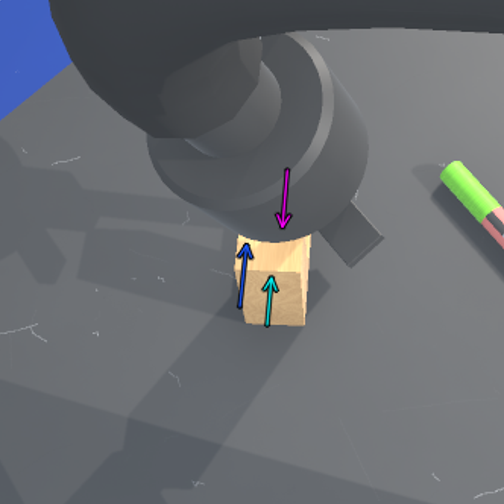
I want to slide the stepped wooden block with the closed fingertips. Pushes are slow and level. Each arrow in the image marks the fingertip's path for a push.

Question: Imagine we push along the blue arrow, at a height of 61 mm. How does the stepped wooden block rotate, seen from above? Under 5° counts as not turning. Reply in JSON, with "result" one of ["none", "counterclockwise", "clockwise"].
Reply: {"result": "clockwise"}
